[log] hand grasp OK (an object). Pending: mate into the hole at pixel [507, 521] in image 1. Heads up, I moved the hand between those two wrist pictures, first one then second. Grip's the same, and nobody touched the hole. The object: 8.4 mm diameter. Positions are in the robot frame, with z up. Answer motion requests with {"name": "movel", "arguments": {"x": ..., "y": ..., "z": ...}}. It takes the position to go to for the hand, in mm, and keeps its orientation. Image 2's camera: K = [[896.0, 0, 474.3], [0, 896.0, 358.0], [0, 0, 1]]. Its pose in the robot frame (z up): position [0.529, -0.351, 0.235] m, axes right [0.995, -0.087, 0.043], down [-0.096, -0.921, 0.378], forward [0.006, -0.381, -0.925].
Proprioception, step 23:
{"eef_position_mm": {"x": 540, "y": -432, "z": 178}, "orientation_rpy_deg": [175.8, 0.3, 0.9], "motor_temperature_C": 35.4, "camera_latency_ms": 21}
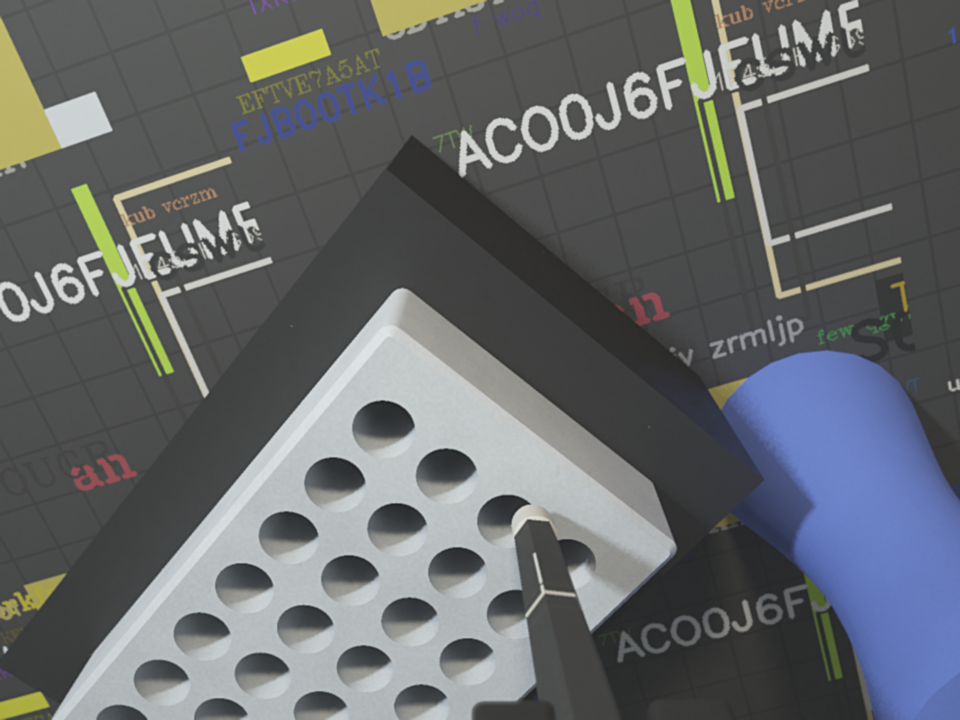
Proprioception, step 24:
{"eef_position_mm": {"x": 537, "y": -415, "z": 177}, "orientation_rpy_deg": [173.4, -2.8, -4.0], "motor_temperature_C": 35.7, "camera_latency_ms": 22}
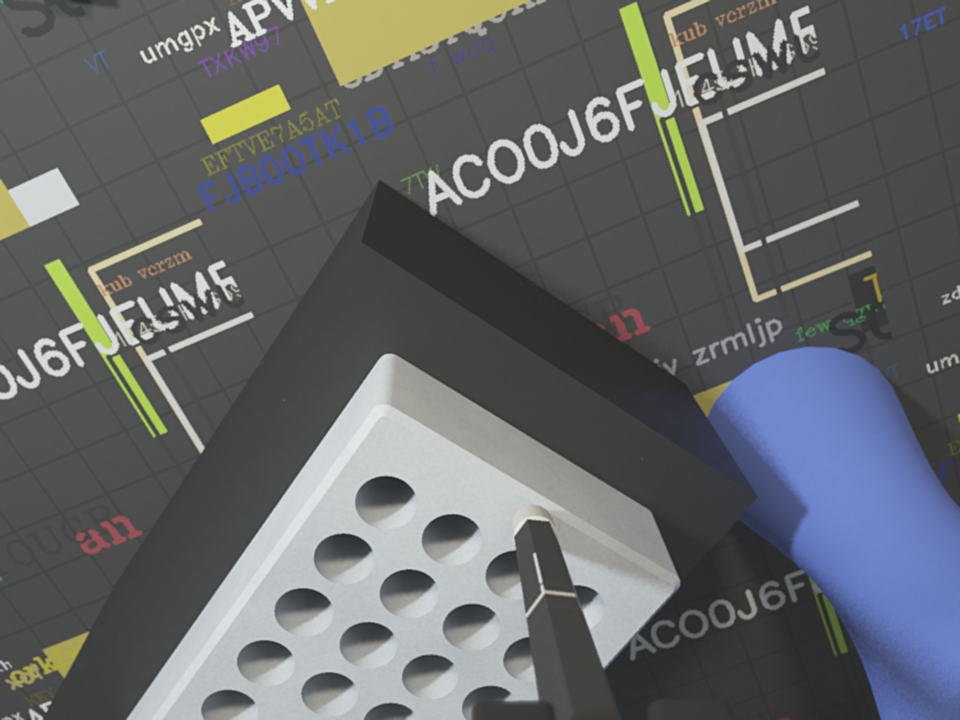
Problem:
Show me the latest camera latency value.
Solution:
22 ms
